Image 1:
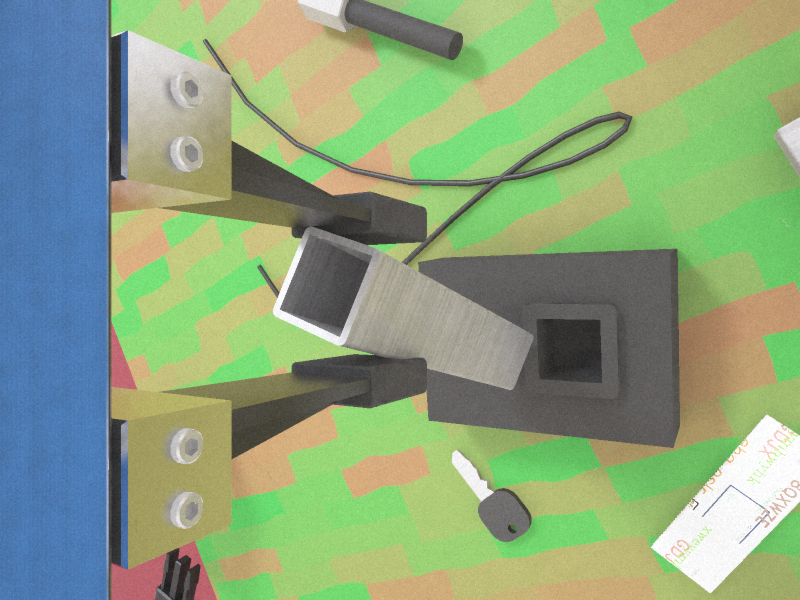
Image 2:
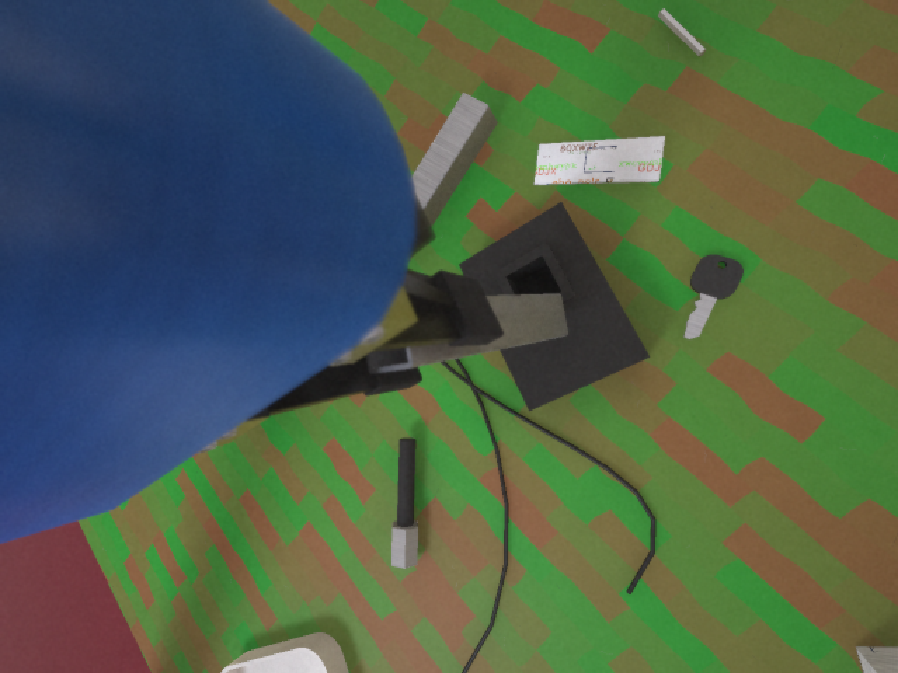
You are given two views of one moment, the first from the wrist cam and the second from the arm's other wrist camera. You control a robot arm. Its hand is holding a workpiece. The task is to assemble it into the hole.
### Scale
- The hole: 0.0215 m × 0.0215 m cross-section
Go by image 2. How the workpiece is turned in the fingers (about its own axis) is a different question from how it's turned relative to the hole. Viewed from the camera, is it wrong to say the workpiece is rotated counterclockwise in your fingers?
Yes

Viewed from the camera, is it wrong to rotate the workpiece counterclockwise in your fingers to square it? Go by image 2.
No

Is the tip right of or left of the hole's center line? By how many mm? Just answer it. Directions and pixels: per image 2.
Right, 8.2 mm

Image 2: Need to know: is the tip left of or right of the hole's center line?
Right

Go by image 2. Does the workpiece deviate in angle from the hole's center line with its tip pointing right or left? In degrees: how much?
Right, 18°

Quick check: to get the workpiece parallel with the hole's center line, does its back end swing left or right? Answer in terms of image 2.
Right

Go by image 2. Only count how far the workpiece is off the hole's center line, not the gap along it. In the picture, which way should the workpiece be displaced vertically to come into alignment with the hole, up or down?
Up

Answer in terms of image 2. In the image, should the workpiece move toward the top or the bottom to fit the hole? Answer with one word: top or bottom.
top

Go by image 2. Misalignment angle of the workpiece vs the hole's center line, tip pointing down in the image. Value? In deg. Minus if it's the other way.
-8

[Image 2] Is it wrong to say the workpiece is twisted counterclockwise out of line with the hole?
Yes
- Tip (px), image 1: (497, 352)
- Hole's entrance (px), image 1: (568, 350)
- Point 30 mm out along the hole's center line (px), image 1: (542, 371)
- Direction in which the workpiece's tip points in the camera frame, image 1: [0.48, 0.21, 0.85]
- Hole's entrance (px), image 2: (532, 283)
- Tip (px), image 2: (545, 318)
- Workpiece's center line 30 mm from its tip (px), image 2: (511, 322)
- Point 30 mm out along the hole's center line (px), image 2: (519, 271)
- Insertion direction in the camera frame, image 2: [0.38, 0.06, 0.92]
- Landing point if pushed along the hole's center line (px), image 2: (549, 320)
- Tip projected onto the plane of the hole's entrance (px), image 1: (509, 345)

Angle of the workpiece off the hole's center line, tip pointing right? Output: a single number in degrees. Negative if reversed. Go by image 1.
1

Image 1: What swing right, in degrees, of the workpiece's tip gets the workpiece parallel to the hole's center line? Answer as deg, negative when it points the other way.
-1
